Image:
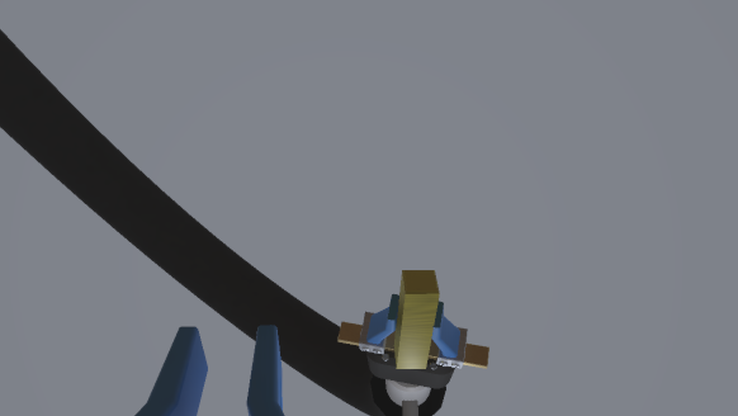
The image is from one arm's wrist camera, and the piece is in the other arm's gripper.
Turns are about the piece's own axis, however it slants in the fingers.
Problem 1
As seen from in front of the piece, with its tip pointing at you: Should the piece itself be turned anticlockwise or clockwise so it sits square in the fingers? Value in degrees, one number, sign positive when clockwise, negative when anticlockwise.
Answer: 13.9
